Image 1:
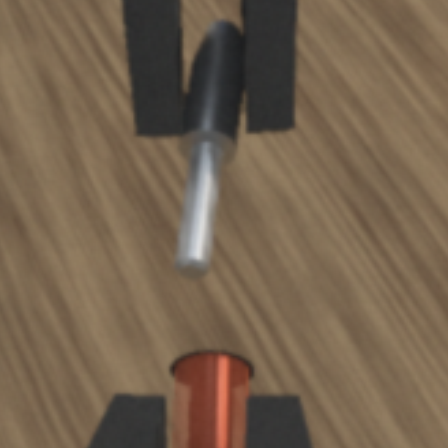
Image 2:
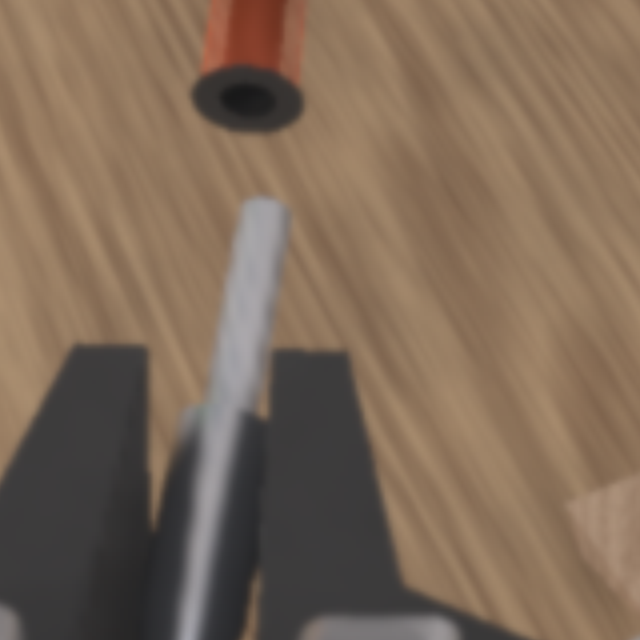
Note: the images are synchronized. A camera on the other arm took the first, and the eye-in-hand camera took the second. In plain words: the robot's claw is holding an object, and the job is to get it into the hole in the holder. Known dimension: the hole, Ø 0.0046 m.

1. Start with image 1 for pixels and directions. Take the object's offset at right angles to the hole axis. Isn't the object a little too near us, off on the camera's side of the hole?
Yes

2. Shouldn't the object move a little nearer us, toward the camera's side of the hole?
No

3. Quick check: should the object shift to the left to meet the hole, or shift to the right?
It should shift to the right.

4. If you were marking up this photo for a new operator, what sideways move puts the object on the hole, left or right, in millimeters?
Right, 2.7 mm

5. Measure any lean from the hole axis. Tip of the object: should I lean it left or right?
Right.
